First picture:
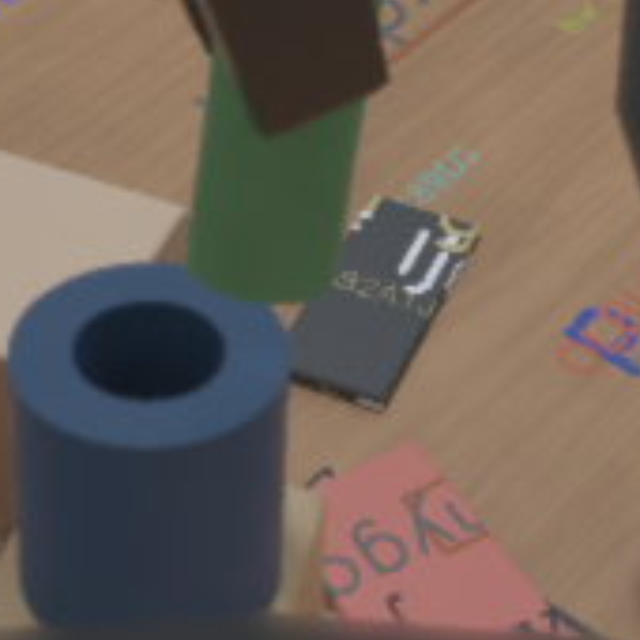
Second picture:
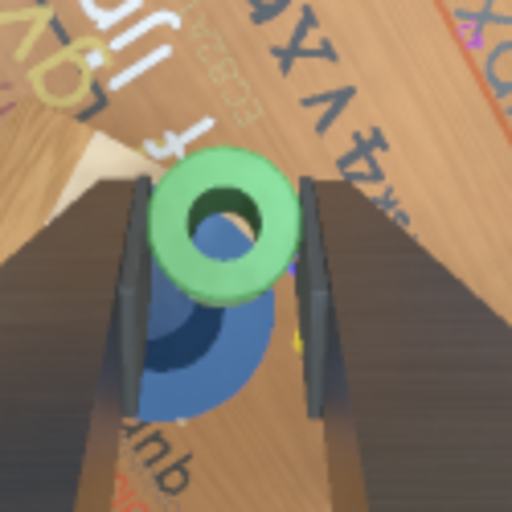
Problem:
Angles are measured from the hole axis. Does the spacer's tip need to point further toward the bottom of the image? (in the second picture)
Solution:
No
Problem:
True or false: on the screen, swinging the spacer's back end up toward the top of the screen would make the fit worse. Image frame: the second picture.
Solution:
True
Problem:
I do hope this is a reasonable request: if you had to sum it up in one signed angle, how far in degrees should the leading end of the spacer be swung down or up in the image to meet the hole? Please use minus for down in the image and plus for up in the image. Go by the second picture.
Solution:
+9°
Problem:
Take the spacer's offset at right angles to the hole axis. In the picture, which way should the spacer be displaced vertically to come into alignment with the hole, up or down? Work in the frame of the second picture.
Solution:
Down
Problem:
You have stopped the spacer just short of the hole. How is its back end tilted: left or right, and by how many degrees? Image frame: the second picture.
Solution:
Left, 8°
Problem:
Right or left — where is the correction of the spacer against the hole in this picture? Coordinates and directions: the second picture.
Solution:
Left
